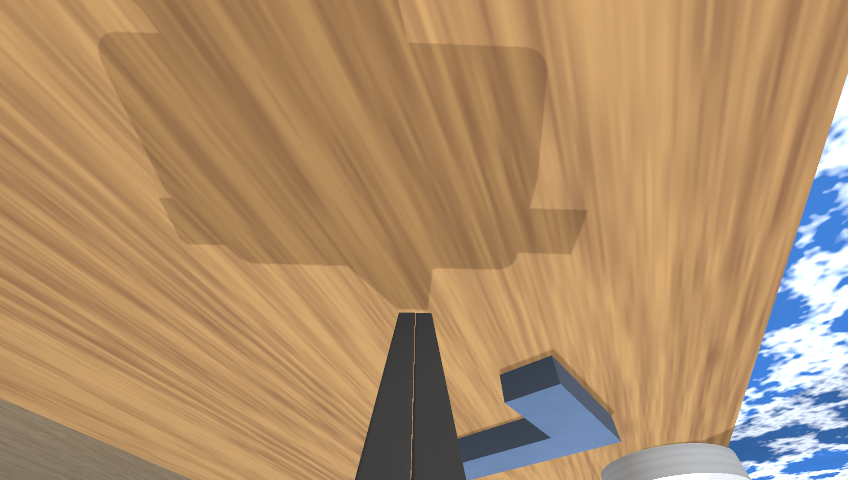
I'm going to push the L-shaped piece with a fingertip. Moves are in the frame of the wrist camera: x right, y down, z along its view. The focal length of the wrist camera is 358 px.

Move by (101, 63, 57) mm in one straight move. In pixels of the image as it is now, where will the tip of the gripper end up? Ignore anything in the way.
(600, 411)

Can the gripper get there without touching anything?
No

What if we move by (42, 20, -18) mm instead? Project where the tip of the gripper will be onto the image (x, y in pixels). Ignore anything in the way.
(536, 392)
